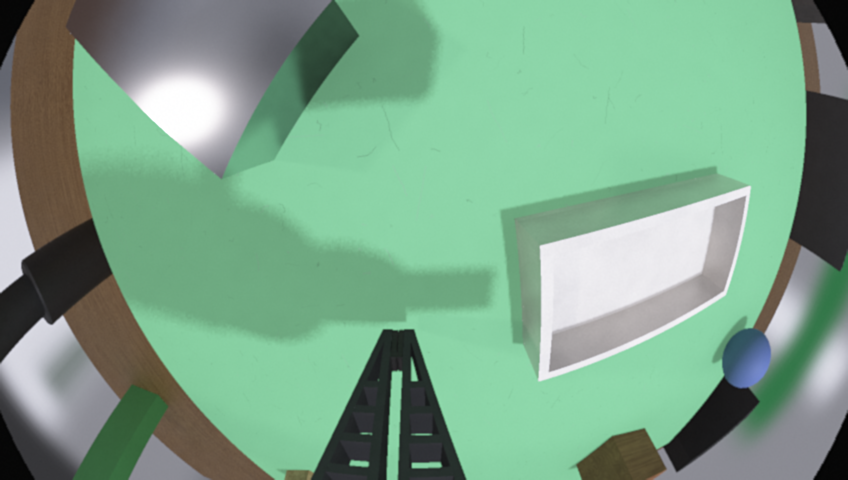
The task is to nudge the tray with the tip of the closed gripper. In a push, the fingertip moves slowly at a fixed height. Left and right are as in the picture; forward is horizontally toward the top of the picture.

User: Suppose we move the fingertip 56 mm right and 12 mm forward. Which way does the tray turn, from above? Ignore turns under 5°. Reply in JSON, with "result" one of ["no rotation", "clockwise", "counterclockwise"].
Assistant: {"result": "no rotation"}

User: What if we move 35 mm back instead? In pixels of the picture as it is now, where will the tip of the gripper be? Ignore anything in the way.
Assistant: [403, 393]
